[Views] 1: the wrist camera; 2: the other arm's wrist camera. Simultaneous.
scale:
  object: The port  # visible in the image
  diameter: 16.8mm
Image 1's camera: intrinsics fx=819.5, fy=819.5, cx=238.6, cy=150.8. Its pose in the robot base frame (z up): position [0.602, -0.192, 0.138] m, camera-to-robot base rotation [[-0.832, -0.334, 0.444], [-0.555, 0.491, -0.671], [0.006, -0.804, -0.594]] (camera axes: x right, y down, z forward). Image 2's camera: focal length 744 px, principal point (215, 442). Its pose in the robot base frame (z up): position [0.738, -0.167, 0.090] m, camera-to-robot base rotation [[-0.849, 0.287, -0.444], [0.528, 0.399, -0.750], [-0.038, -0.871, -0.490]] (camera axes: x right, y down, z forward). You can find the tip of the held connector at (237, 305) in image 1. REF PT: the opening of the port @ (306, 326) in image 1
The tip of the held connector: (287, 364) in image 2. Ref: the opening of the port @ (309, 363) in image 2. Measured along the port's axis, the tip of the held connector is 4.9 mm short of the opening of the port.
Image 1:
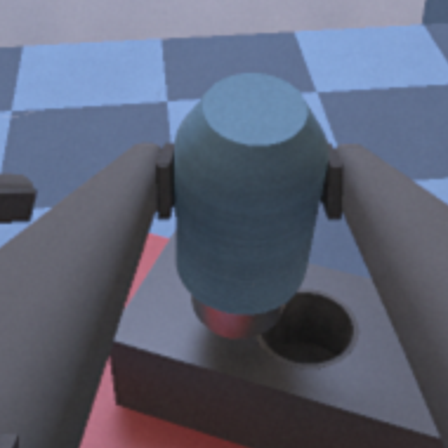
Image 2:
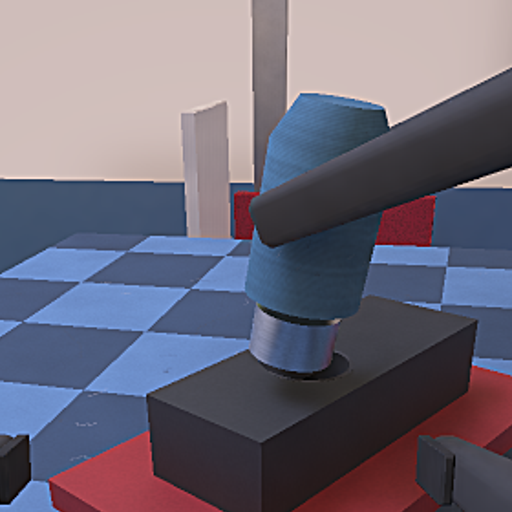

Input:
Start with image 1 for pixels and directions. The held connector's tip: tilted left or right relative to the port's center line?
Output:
Left
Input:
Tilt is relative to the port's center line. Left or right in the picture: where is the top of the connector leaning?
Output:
Right
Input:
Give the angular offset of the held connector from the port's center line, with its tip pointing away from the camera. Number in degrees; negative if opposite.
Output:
9.7
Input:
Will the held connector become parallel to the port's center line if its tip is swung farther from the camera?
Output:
No
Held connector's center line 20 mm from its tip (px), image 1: (243, 235)
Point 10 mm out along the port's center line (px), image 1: (309, 287)
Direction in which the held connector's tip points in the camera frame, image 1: [-0.05, 0.69, 0.72]
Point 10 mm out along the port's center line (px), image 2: (310, 319)
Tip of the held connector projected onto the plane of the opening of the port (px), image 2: (287, 386)
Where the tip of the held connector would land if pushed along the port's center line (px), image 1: (237, 324)
